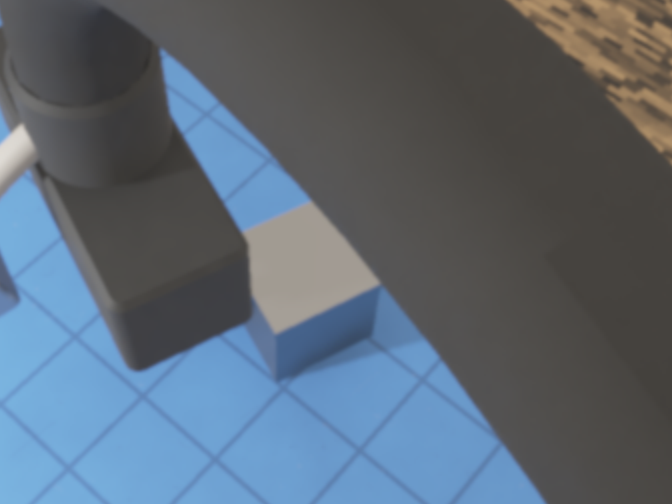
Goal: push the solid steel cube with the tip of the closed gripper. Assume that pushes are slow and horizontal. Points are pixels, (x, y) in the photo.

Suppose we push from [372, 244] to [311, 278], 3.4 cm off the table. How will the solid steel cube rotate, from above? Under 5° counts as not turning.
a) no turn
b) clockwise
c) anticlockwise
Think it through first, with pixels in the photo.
In the photo, it goes mostly left.
The center of mass is at [299, 290].
The push's line passes through the center of mass.
Pushing left, through the center of mass, slides it with almost no turn.
Answer: a
